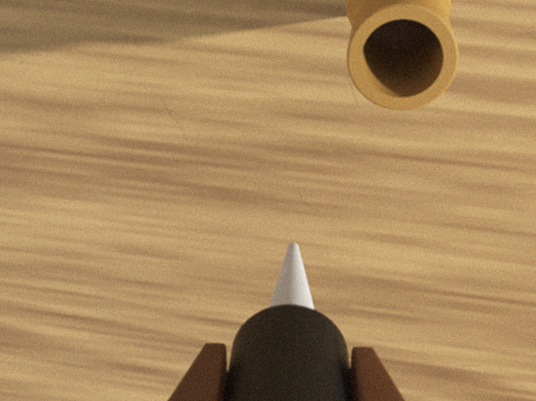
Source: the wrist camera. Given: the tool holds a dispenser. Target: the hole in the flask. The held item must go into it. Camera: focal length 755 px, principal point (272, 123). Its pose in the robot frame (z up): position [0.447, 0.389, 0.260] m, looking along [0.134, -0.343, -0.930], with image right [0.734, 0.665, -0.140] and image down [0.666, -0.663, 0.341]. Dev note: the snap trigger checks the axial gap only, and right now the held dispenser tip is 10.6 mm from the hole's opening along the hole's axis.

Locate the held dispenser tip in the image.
(293, 247)
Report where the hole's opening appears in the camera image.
(402, 58)
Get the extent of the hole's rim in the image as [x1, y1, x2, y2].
[361, 19, 443, 97]
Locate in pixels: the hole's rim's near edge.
(407, 19)
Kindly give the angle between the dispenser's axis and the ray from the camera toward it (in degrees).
24
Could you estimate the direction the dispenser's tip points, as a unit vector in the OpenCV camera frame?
[0.04, -0.26, 0.96]
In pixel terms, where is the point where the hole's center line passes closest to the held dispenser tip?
(403, 74)
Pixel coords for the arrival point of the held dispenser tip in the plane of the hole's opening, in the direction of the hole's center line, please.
(298, 222)
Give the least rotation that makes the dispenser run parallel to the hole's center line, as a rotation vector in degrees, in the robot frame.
[8, -1, 0]
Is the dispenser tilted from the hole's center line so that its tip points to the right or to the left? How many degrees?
5° left
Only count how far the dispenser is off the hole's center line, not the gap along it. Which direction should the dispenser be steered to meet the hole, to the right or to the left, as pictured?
It should be steered to the right.
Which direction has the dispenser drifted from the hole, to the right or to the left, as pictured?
It has drifted to the left.
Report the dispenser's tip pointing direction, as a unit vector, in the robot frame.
[-0.01, -0.13, -0.99]
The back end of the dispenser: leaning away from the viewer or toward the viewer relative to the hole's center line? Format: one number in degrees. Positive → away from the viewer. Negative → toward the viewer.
-5
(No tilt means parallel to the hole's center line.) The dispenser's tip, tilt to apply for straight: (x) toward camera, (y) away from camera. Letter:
x
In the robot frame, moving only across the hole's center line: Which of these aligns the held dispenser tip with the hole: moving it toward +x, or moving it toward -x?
-x
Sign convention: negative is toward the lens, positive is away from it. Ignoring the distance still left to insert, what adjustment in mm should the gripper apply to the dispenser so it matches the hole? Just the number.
-38.3
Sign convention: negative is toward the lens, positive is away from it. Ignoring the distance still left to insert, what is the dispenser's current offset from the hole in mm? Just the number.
38.3
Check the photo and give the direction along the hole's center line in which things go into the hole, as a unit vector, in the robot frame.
[0.00, 0.00, -1.00]
